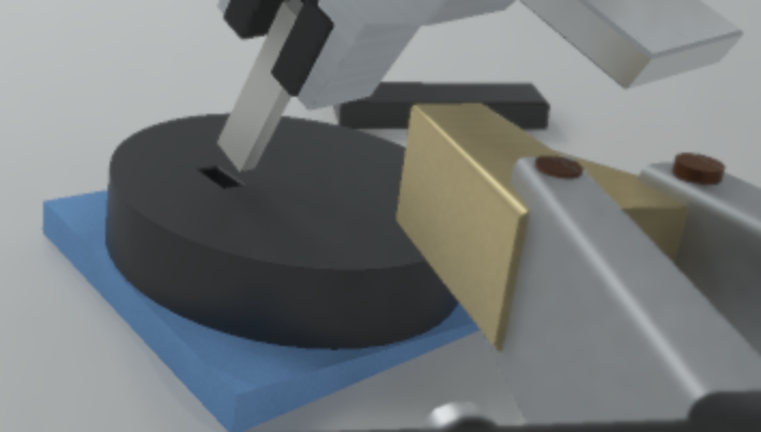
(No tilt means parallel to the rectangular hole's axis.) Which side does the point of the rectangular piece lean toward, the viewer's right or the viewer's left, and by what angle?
The viewer's left, 14°

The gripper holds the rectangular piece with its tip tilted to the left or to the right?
The tip is tilted to the left.

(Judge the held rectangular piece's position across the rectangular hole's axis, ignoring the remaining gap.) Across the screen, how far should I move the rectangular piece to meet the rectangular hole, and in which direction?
2.7 mm to the left

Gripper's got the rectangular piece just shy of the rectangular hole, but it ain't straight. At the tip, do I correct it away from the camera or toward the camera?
Toward

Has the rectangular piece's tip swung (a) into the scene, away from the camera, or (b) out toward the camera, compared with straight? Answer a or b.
a
